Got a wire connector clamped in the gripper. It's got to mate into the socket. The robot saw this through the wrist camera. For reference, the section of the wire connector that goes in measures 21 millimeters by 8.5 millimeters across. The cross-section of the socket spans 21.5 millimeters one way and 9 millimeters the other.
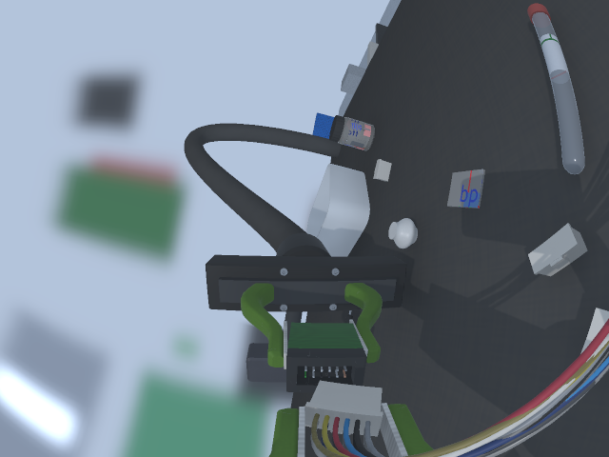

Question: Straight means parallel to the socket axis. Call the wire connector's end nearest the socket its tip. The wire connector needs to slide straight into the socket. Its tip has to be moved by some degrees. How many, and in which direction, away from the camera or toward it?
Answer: 4 degrees, toward the camera.
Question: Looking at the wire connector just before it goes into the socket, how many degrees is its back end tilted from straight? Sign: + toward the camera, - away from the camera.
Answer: +4°
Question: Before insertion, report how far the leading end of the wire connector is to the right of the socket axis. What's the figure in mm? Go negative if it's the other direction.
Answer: 7.2
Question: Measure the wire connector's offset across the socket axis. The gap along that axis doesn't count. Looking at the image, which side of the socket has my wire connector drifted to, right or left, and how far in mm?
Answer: Right, 7.2 mm
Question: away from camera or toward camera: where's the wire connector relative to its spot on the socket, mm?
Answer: away from camera, 1.8 mm
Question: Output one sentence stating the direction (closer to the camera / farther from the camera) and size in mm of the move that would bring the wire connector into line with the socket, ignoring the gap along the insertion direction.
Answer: Move it 1.8 mm closer to the camera.
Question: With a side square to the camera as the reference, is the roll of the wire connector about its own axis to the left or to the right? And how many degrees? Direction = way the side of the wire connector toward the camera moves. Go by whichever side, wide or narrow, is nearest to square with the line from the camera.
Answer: left, 5 degrees
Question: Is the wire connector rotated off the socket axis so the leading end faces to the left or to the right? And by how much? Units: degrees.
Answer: right, 16 degrees
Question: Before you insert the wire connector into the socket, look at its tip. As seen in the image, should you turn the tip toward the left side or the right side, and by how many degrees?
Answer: The left side, 16 degrees
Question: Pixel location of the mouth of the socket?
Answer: (325, 376)
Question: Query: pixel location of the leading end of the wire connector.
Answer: (349, 393)
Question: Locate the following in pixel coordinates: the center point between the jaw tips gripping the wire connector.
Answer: (342, 414)
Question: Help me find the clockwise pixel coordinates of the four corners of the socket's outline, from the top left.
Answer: (296, 366), (355, 365), (353, 384), (296, 384)
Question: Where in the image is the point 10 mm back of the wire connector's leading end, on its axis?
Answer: (344, 412)
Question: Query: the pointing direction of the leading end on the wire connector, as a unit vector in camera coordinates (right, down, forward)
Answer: [0.29, -0.04, 0.96]
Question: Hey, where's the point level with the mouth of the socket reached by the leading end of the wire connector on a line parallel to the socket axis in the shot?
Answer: (345, 376)
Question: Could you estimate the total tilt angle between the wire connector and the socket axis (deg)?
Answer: 16 degrees
